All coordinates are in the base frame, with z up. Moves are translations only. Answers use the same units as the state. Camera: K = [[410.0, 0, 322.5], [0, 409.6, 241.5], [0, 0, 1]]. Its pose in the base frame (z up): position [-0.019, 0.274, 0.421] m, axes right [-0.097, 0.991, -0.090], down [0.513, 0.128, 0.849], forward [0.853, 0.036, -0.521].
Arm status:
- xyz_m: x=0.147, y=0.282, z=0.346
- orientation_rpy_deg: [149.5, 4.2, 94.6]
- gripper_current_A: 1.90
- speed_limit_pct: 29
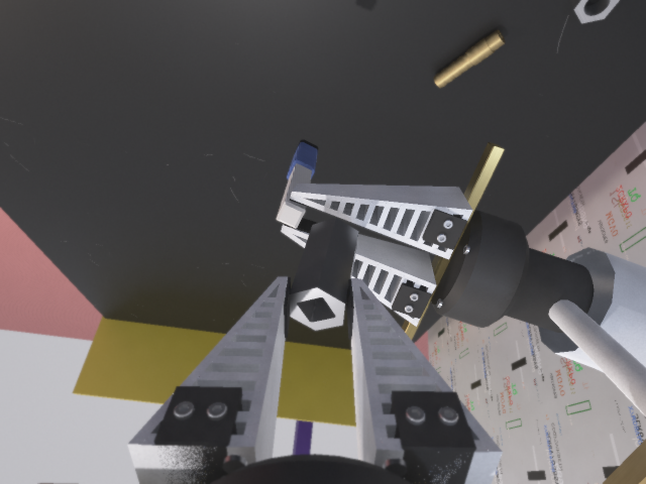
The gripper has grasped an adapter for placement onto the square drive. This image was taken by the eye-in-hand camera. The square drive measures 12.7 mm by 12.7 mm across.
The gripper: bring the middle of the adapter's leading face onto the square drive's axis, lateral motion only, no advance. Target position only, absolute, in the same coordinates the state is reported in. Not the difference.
x=0.145, y=0.257, z=0.345
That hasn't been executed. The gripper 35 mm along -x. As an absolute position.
x=0.112, y=0.282, z=0.346
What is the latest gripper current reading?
1.90 A
